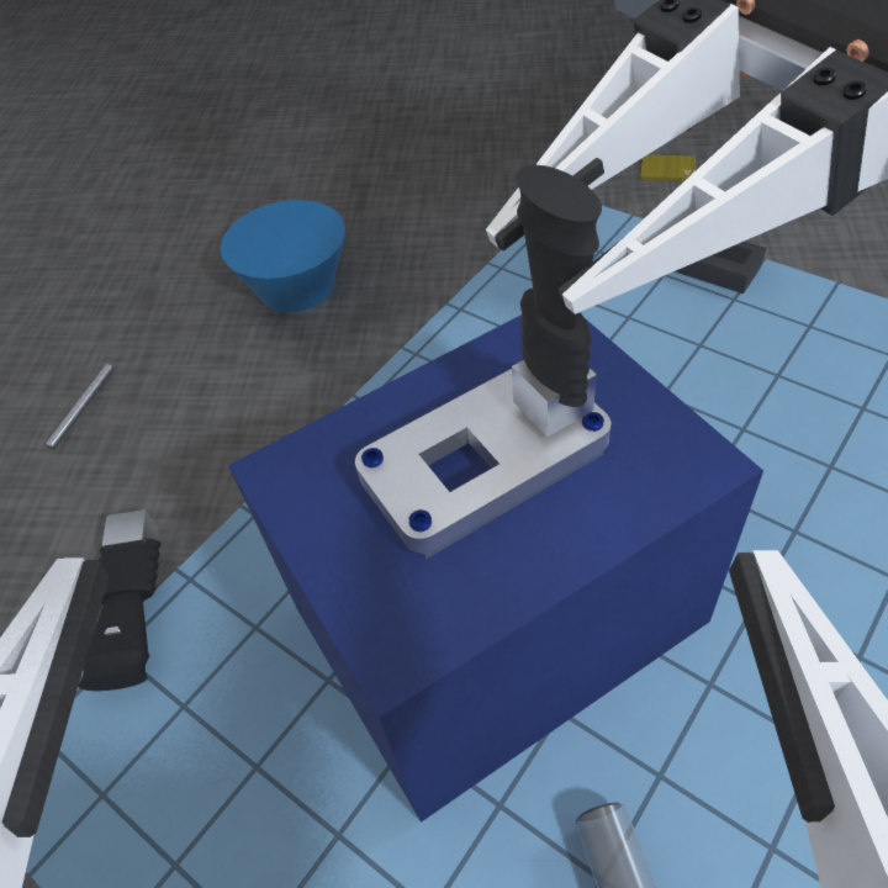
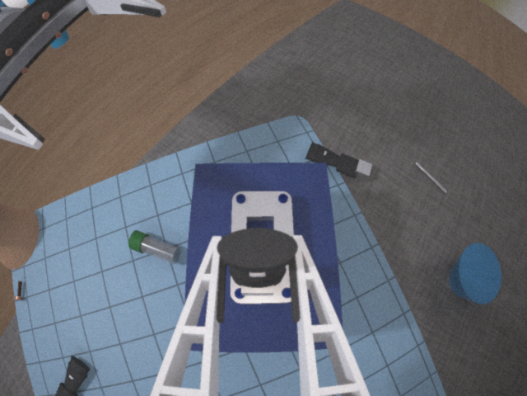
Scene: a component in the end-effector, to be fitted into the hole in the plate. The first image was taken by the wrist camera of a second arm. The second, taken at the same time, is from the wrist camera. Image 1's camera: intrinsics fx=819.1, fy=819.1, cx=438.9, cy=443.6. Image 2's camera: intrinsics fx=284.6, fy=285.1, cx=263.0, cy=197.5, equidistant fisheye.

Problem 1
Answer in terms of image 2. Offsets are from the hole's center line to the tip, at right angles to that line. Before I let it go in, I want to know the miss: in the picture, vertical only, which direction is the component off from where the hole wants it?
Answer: Down

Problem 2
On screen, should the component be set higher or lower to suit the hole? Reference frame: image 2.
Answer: higher

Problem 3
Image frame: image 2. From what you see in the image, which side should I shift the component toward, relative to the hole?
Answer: The right

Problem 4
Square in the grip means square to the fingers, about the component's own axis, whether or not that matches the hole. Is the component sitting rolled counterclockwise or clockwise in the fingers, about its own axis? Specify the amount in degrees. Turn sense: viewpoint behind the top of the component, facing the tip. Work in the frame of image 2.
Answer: 0°

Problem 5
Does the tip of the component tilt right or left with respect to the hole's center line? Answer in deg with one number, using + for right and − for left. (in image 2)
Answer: 0

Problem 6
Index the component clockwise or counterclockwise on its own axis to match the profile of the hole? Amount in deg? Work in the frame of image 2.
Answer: 0°
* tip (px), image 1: [552, 407]
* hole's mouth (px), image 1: [458, 458]
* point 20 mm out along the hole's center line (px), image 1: [453, 413]
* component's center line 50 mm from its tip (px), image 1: [555, 275]
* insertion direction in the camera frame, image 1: [0.09, 0.63, 0.77]
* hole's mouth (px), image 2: [260, 229]
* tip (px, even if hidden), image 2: [257, 281]
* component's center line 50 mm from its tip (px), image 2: [257, 263]
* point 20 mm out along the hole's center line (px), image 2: [260, 217]
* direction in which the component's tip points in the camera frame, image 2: [-0.02, 0.43, 0.90]
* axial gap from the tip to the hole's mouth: 2.2 mm
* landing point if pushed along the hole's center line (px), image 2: [257, 281]
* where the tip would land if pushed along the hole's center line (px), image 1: [552, 412]

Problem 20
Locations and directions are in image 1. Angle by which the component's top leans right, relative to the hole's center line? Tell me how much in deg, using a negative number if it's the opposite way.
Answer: 0
